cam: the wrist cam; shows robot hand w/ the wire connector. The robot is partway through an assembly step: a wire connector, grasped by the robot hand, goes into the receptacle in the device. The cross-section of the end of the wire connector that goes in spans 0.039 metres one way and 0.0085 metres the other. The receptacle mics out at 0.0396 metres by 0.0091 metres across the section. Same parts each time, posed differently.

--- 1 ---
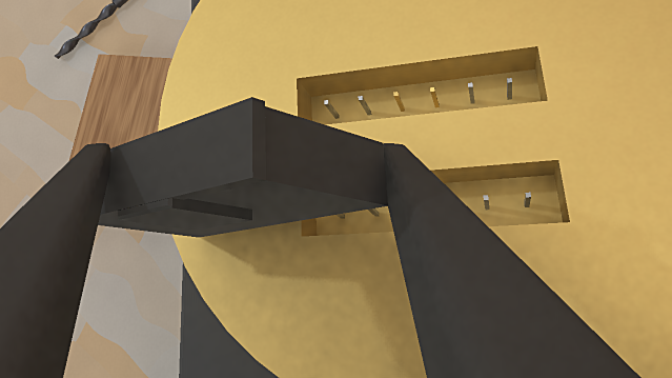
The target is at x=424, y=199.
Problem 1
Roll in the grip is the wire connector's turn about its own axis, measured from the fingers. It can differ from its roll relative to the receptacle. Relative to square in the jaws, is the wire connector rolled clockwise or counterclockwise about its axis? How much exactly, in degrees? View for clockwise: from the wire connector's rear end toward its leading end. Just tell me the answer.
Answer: 0 degrees

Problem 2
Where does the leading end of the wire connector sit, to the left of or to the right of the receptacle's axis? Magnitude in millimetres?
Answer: Left, 20.3 mm

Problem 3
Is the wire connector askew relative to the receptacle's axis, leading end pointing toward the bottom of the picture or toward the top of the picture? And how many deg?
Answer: 0 degrees

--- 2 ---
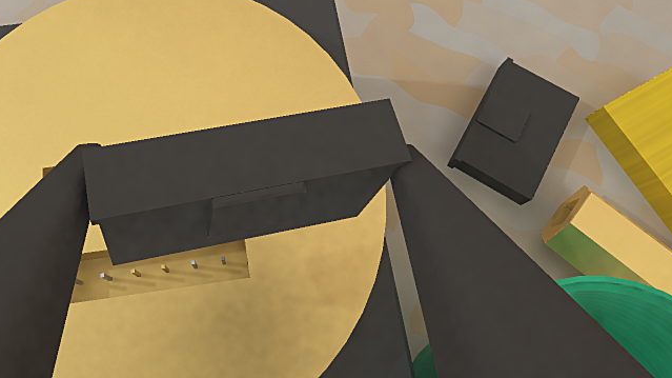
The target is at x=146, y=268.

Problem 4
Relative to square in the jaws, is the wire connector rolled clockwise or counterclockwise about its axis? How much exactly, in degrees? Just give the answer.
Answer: Counterclockwise, 13 degrees

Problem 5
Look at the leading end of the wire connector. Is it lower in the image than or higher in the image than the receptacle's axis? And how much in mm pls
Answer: Higher, 5.3 mm

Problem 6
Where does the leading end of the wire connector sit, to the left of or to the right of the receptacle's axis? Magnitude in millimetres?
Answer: Right, 17.5 mm

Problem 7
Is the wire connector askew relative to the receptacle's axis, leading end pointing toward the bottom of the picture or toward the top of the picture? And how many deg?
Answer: Down, 6 degrees

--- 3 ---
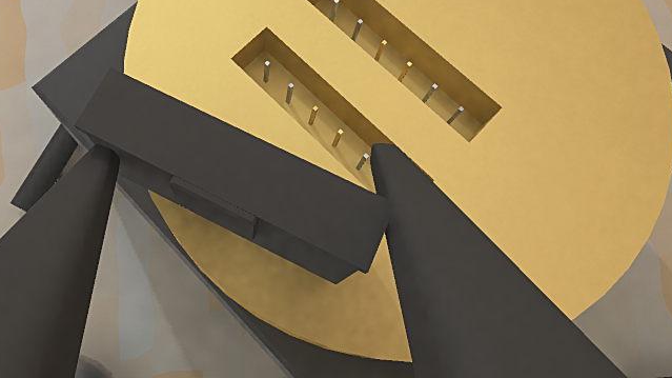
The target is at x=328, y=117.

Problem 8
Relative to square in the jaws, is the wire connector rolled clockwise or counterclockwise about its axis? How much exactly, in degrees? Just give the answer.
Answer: Clockwise, 26 degrees

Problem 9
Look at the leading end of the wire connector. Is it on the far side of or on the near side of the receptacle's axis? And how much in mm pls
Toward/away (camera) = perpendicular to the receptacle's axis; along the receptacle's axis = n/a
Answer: Near side, 18.6 mm

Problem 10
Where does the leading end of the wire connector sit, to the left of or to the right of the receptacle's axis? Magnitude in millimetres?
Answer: Left, 12.4 mm

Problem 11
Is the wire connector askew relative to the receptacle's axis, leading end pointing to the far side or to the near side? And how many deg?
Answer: 0 degrees

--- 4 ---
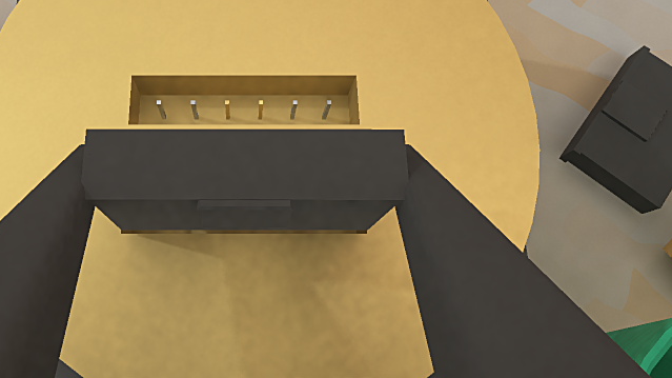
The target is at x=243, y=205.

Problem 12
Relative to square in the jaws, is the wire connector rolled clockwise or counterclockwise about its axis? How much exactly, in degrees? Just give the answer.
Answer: 0 degrees

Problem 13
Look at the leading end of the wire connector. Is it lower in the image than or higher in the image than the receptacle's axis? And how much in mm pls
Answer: 0.0 mm

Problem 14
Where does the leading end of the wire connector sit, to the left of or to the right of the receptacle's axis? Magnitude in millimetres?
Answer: Right, 0.1 mm

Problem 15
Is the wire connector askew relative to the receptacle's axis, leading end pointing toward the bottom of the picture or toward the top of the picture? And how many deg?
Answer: 0 degrees

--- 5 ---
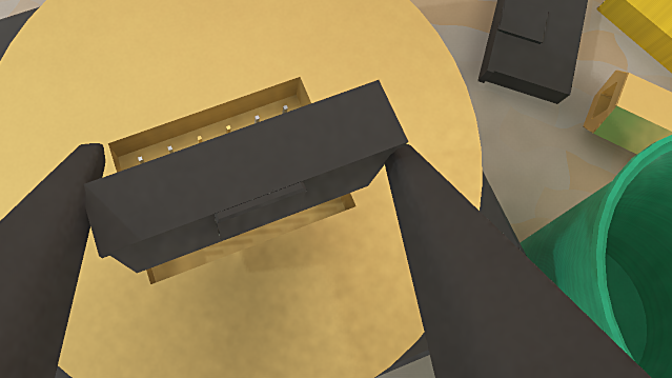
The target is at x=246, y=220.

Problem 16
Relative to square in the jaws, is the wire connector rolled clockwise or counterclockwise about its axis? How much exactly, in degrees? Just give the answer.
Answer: Counterclockwise, 20 degrees

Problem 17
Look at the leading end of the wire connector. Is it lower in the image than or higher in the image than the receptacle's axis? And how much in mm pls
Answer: 0.0 mm

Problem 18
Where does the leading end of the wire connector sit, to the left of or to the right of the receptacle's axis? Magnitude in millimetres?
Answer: Left, 0.2 mm

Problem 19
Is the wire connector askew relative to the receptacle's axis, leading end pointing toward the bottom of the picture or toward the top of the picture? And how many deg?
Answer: 0 degrees

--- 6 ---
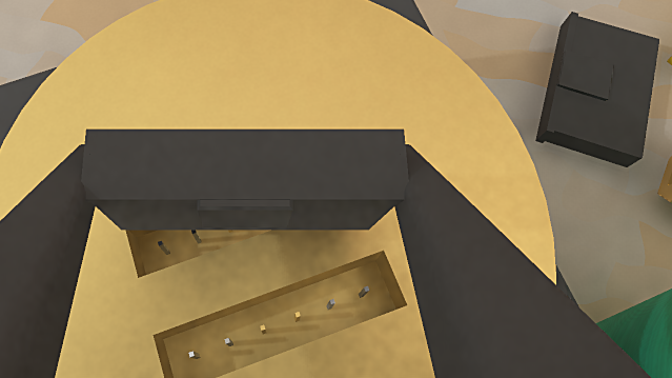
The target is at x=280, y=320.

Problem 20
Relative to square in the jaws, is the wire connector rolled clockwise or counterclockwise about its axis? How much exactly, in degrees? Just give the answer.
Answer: 0 degrees

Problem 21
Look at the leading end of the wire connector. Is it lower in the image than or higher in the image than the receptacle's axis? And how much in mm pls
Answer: Higher, 17.0 mm

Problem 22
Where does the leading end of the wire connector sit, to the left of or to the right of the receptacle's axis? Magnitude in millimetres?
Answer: Left, 5.3 mm

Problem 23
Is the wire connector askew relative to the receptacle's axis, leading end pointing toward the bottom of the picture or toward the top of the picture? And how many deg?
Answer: Up, 3 degrees

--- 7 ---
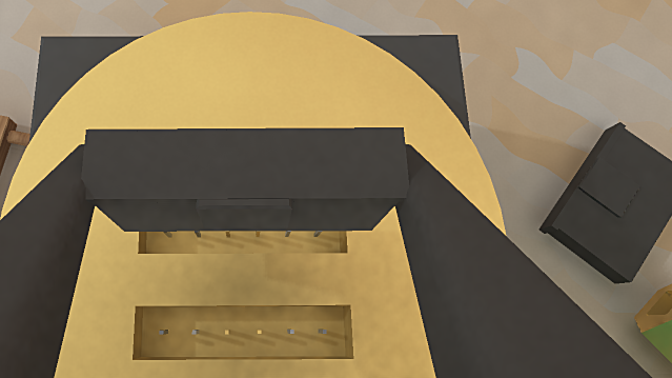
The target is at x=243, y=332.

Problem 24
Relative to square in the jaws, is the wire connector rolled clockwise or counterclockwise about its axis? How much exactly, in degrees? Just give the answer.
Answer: 0 degrees

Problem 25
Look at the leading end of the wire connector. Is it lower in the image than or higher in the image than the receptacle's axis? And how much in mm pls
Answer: Higher, 19.4 mm

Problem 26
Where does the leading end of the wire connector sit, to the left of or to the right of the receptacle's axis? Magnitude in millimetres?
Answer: Right, 0.7 mm

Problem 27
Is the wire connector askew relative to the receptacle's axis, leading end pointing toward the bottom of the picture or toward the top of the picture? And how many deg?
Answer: Down, 2 degrees

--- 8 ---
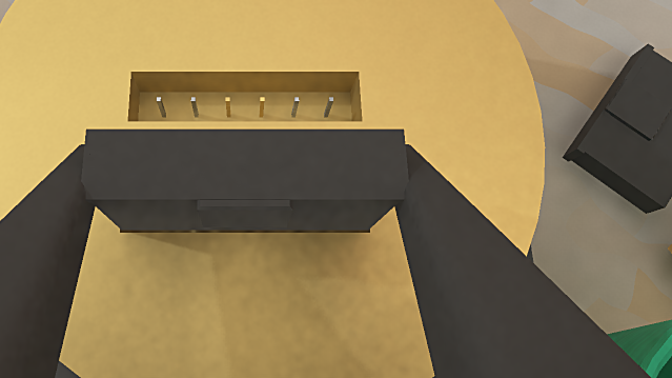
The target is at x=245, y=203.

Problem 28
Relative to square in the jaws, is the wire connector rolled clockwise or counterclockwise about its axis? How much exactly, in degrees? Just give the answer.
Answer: 0 degrees

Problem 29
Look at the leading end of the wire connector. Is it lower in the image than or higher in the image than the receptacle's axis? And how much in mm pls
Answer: 0.0 mm

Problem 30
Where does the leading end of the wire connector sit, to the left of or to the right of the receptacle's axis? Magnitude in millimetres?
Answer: 0.0 mm

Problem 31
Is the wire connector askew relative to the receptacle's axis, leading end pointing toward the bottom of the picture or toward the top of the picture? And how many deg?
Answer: 0 degrees
